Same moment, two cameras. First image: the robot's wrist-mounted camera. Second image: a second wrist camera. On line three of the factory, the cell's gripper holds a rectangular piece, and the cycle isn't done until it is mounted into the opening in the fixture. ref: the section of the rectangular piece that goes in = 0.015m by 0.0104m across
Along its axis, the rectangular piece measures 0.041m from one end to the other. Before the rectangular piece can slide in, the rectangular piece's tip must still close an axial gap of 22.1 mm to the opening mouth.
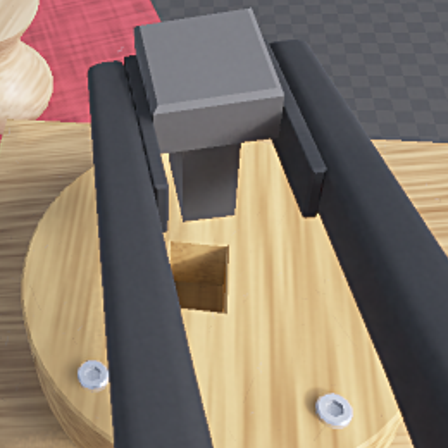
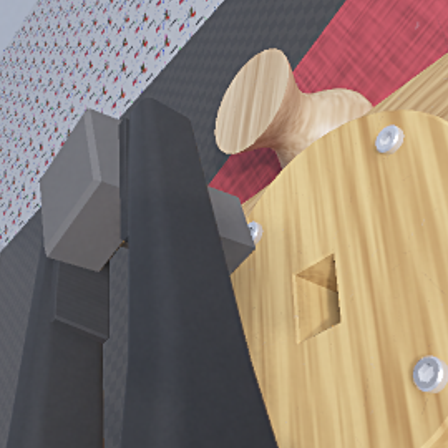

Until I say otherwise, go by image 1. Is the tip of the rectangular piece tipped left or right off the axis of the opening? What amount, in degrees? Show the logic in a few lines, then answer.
Tip at (200, 191)
30 mm back along its center line: (203, 98)
If it were straight, that would be at (204, 89)
The difference has a component of 1.3 px left
At about 5.7 px/mm, that's 1.3 / 5.7 = 0.2 mm
Its rear end leans asin(0.2 / 30) = 0° that way
So: 0°
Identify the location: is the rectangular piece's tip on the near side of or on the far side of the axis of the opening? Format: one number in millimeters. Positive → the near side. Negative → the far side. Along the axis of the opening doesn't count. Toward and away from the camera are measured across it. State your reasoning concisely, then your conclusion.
Image 1: tip at (200, 191), opening at (196, 274)
Image 2: tip at (236, 239), opening at (315, 296)
Let g be the gap along the axis, d the offset away from image 1's camera, and s the offset to the right in image 1
s ≈ 0.2 mm
In image 1 it looks 17.2 mm out along the axis: 0.54 g + 0.84 d = 17.2
In image 2 it looks 19.6 mm out along the axis: 0.78 g + 0.4 d - 0.48 s = 19.6
Solving: g = 22.0 mm, d = 6.3 mm
So: -6.3
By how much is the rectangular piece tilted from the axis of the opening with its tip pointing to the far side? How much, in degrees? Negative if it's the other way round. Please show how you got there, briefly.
If it were straight, the rectangular piece would be seen about 38° from end-on
It's seen about 34° from end-on
Its rear end leans 38 - 34 = 4° to the near side, so its tip points to the far side
So: +4
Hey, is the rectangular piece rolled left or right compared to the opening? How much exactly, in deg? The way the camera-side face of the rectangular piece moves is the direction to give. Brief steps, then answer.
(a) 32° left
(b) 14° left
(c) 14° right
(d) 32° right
Across its tip, its midline runs from (180, 193) to (221, 188)
Matched to the opening, that would run from (180, 189) to (221, 192)
So it's rolled about 14° right
So: c
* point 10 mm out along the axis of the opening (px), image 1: (197, 248)
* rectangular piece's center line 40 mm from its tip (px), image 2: (70, 182)
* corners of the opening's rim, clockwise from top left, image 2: (293, 274), (331, 251), (339, 321), (298, 341)
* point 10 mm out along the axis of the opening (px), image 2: (280, 282)
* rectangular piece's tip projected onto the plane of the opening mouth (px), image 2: (313, 271)
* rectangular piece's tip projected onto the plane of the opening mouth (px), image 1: (198, 251)
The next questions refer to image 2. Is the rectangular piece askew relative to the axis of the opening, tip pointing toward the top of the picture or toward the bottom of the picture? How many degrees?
up, 4°
